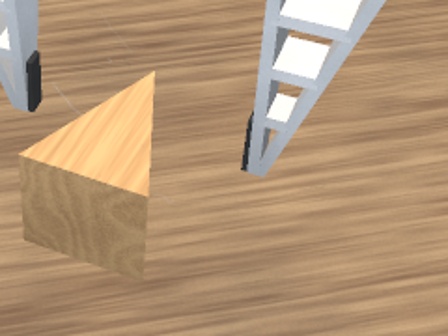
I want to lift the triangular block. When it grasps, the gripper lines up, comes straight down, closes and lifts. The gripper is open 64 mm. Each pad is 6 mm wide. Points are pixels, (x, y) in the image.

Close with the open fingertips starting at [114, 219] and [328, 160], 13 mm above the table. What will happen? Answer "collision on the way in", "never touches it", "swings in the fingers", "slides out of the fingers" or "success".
collision on the way in
